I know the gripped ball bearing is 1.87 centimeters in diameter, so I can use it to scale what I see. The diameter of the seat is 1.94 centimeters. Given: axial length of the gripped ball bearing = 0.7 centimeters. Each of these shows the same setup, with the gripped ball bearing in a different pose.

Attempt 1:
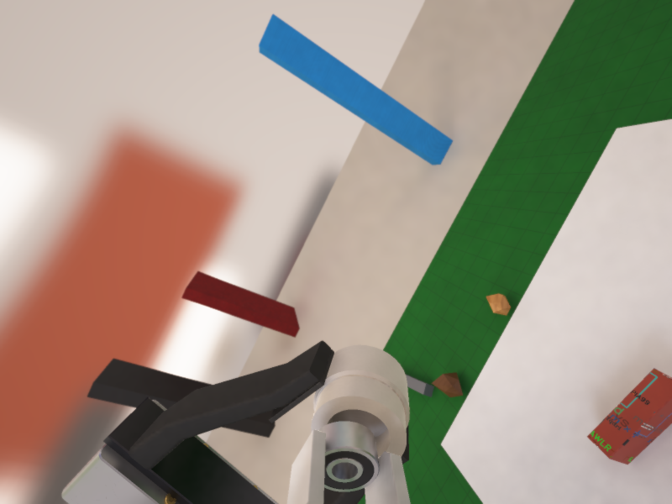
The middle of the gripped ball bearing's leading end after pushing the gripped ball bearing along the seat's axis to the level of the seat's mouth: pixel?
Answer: (345, 433)
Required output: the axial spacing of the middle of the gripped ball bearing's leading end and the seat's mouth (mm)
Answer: 3.4 mm

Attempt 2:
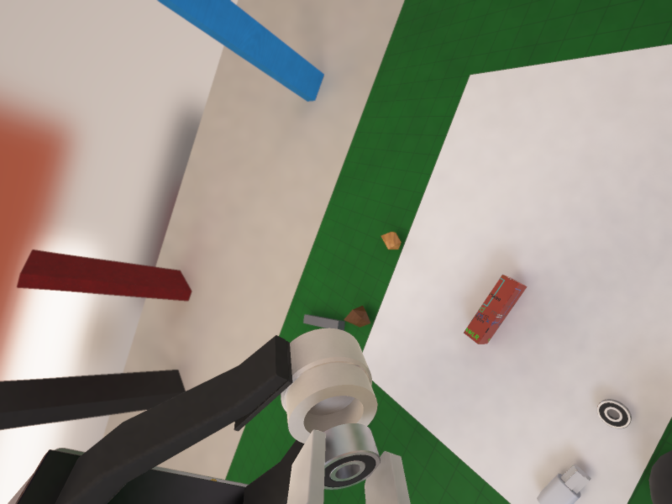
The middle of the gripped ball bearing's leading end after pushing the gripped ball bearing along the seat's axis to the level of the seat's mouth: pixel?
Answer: (334, 416)
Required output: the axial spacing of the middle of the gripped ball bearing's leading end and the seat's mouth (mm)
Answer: 8.4 mm

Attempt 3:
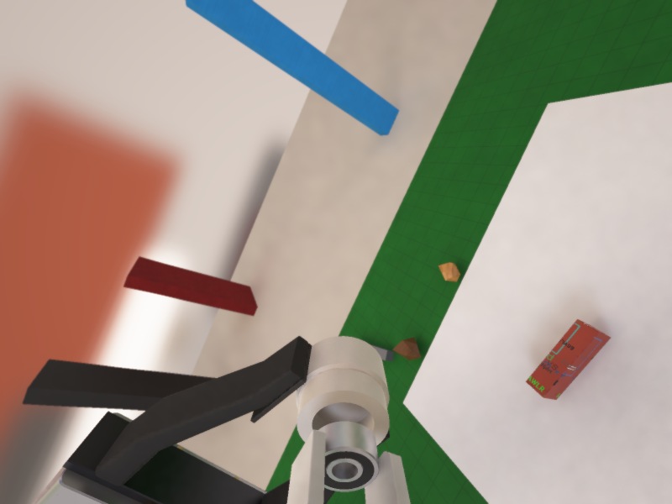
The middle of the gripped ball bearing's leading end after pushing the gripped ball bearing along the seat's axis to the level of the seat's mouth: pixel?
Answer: (343, 424)
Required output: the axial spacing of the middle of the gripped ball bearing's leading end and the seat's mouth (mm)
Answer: 6.1 mm

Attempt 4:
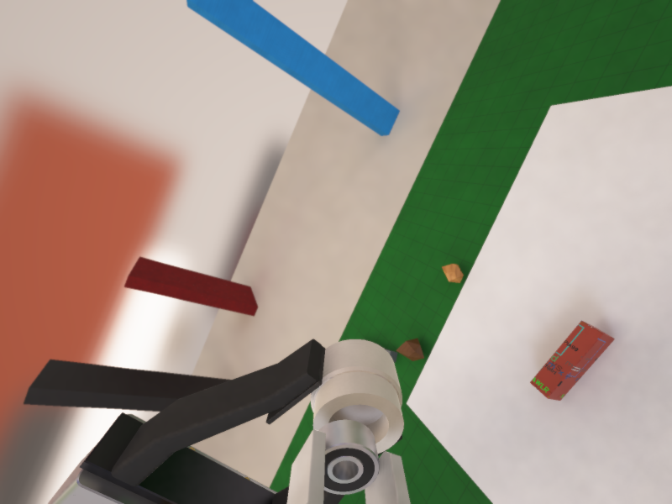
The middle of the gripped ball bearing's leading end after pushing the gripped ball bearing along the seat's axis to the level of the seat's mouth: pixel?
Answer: (342, 422)
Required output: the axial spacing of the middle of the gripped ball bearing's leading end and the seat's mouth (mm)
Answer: 7.4 mm
